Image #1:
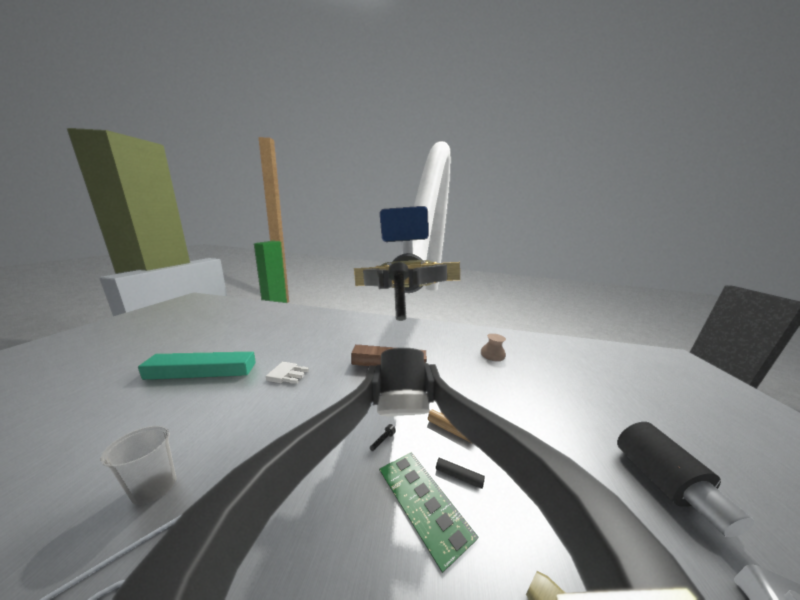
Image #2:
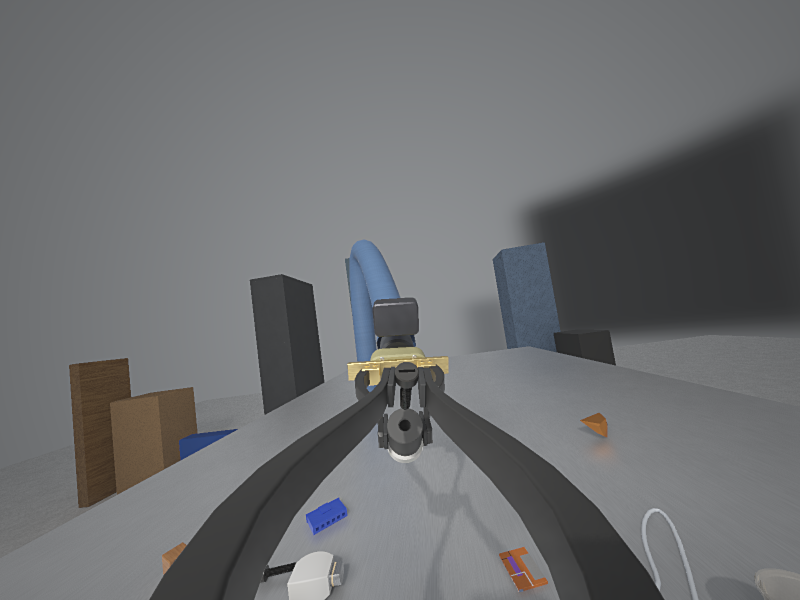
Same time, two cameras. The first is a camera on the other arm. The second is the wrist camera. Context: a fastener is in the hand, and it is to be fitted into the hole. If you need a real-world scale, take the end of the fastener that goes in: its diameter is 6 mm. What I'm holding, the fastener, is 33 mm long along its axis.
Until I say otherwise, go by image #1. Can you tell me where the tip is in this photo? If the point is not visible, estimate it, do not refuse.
(401, 318)

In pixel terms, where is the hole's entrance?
(402, 353)

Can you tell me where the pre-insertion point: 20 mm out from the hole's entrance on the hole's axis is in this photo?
(401, 317)

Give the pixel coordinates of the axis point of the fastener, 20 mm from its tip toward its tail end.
(399, 286)

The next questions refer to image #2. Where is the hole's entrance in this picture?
(404, 424)

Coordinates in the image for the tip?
(405, 405)

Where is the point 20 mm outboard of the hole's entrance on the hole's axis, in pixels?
(404, 408)

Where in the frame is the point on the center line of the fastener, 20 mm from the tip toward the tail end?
(406, 385)

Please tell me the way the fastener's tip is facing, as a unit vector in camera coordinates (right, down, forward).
[-0.04, 0.73, 0.68]

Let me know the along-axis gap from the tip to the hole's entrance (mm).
17.9

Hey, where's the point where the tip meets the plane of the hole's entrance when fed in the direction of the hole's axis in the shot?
(405, 419)

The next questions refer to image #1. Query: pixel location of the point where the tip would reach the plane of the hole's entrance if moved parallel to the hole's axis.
(401, 351)

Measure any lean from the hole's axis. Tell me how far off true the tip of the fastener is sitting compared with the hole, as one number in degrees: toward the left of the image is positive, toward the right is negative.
-2°

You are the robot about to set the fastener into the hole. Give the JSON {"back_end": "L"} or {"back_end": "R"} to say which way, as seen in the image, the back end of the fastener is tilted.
{"back_end": "L"}

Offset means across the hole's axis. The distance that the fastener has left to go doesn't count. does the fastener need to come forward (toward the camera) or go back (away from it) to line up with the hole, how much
back, 3.1 mm

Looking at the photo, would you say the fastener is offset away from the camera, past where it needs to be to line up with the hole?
No
